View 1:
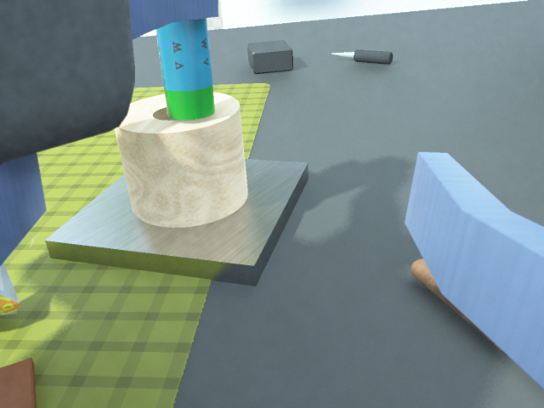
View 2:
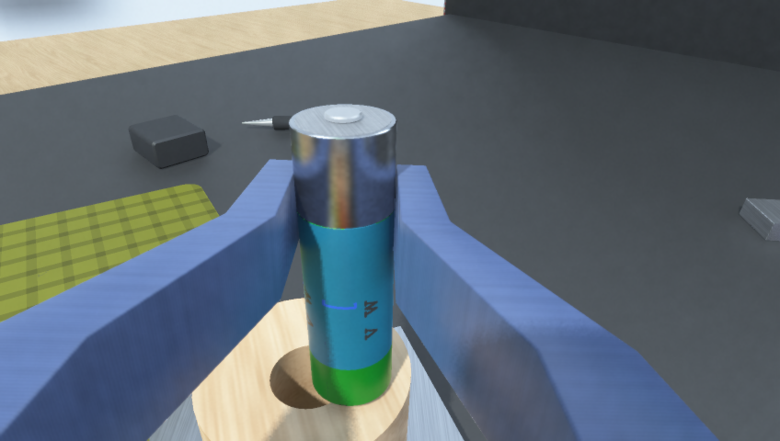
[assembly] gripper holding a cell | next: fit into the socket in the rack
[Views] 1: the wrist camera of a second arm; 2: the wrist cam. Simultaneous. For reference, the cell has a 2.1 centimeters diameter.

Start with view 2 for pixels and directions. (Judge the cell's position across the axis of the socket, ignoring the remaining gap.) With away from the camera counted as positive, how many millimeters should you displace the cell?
3 mm

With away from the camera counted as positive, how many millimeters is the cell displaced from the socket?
-3 mm

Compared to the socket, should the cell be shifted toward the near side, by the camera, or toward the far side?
Toward the far side, 3 mm.

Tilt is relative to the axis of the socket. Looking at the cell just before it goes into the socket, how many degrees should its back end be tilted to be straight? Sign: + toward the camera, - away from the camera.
+3°

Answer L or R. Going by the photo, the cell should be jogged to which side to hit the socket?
L
